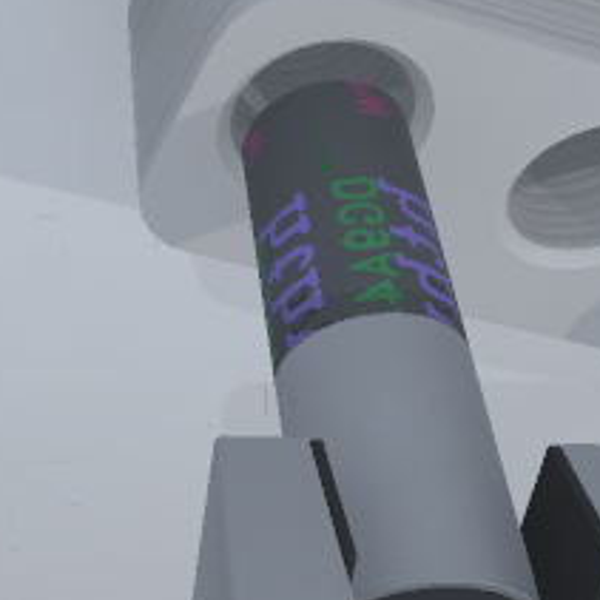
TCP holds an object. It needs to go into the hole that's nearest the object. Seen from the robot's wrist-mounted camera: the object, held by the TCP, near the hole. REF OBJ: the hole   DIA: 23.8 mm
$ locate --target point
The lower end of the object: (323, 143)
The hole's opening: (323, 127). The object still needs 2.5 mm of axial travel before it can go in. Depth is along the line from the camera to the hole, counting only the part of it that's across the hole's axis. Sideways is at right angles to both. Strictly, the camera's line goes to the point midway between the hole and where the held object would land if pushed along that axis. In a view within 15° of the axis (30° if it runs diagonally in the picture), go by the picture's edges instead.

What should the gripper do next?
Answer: It's lined up and straight, so push it straight in.
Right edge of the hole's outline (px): (417, 104)
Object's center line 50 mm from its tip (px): (389, 461)
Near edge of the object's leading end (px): (310, 81)
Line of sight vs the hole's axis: 42°
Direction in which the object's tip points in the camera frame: [0.03, -0.79, 0.62]
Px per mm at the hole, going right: 8.0
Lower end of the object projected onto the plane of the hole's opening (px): (320, 130)
